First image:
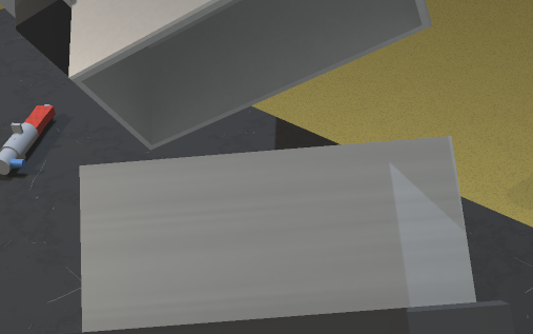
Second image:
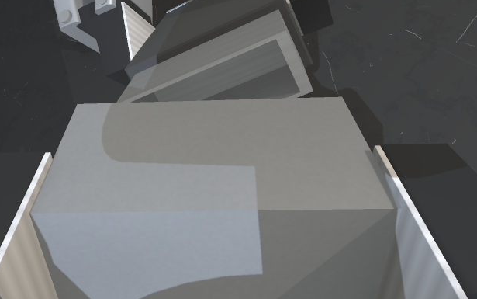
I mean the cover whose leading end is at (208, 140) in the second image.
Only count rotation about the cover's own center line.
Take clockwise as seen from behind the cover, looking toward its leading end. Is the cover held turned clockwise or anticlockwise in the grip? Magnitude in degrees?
0°
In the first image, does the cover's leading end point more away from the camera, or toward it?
Toward
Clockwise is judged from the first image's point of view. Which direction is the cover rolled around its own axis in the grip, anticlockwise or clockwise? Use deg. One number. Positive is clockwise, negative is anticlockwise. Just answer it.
0
